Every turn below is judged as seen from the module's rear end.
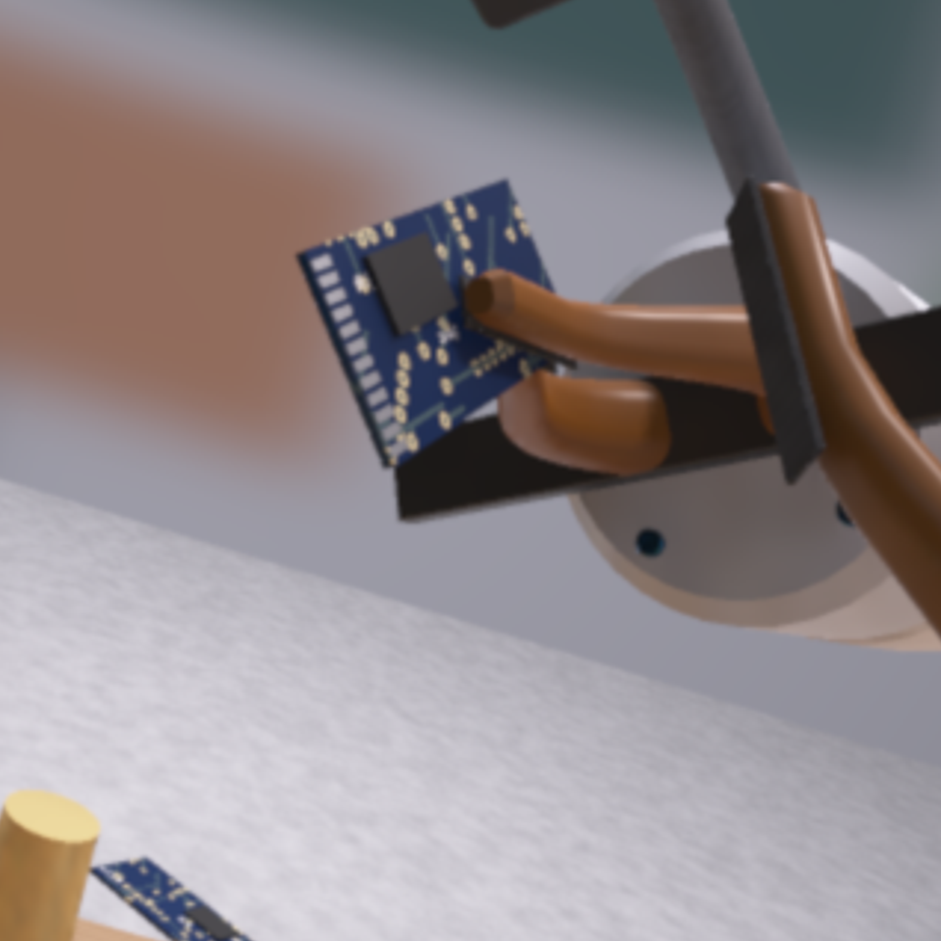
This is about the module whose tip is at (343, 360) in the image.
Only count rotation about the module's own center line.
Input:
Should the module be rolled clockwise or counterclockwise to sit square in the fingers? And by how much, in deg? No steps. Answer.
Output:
counterclockwise, 3°
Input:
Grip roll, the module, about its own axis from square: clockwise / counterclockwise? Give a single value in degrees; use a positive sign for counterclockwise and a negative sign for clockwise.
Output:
-3
